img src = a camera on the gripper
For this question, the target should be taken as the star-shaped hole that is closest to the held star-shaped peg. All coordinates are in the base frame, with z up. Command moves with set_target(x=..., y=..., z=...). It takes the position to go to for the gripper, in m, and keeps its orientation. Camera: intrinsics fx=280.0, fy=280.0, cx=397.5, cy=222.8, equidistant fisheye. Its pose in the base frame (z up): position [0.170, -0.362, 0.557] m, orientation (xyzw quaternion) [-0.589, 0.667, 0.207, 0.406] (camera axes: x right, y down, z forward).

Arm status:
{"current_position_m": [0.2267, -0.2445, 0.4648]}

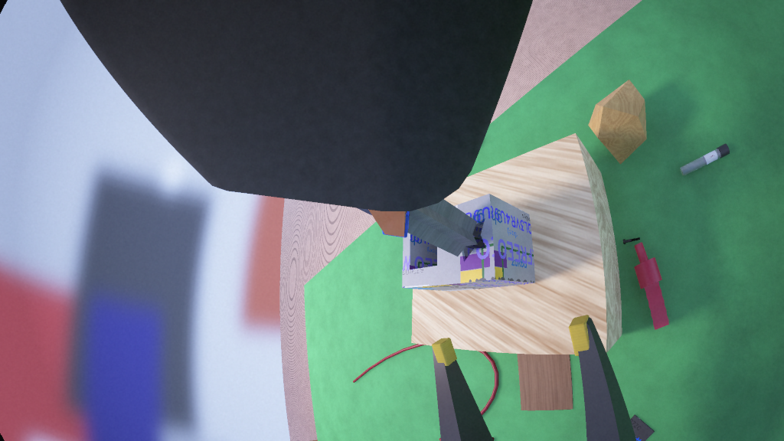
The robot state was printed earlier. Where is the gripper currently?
[0.2267, -0.2445, 0.4648]

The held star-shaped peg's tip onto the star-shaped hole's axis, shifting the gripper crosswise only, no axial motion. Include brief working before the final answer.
Now at [0.2267, -0.2445, 0.4648]
Move by [0.0001, -0.0024, 0.0000]
x: 0.2267 + 0.0001 = 0.2268
y: -0.2445 - 0.0024 = -0.2469
z: 0.4648 + 0.0000 = 0.4648
Final answer: set_target(x=0.2268, y=-0.2469, z=0.4648)
